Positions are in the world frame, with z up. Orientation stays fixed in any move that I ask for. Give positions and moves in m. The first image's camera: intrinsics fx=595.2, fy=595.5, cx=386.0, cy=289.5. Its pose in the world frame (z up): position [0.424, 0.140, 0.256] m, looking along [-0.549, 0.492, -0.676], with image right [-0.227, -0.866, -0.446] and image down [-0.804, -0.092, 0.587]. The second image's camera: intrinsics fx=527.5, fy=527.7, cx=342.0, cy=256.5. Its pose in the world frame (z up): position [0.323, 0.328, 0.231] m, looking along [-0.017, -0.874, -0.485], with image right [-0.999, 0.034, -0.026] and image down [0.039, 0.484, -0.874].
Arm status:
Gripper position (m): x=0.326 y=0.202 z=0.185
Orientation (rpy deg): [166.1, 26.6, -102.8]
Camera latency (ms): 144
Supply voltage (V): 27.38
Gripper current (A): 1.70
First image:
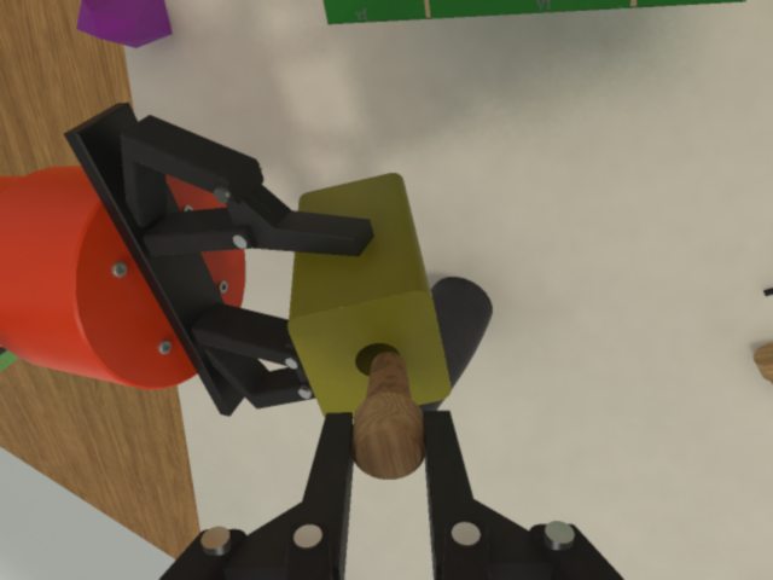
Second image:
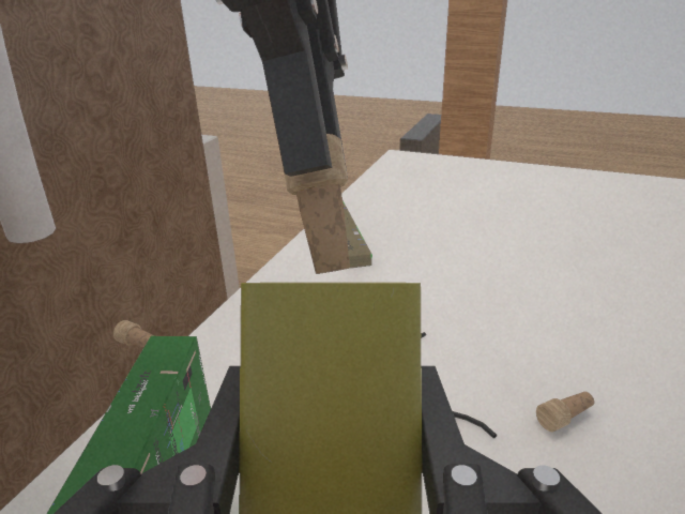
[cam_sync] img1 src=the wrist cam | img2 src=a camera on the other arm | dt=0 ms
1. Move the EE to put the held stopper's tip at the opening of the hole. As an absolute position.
x=0.326 y=0.206 z=0.184
